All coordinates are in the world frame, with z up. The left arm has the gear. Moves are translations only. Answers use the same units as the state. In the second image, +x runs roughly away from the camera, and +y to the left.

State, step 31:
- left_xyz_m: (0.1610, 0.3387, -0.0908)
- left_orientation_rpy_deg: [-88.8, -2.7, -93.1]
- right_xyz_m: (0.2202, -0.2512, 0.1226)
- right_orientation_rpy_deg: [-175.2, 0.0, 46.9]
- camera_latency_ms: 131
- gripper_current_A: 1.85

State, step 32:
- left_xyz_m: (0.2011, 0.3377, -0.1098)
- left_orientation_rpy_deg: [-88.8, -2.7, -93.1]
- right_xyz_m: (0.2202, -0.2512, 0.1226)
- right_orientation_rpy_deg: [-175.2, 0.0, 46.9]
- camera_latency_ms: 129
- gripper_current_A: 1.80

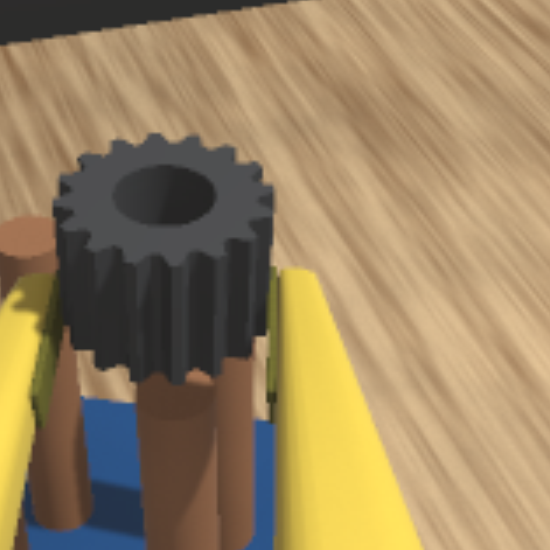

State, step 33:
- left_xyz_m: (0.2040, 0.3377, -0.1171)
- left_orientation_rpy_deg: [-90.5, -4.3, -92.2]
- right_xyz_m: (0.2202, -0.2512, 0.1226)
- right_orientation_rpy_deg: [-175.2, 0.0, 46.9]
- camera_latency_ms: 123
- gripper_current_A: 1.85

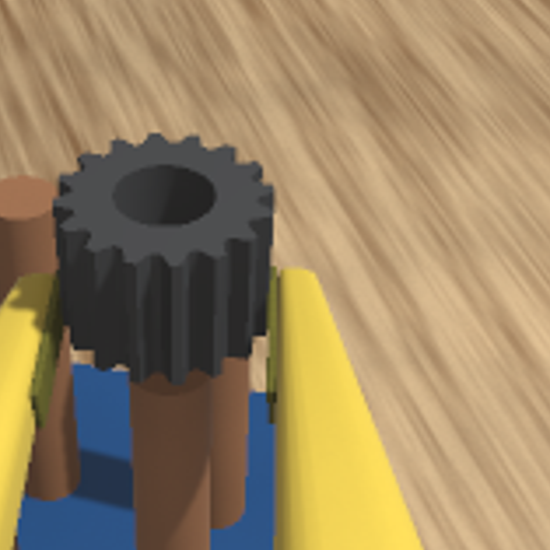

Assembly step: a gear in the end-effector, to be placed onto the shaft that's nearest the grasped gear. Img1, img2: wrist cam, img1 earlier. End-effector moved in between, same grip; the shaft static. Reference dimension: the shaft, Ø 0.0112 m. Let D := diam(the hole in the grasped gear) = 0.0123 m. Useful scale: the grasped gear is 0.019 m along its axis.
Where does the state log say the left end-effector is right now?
(0.2040, 0.3377, -0.1171)

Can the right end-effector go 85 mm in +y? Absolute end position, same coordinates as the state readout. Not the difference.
(0.2202, -0.1662, 0.1226)
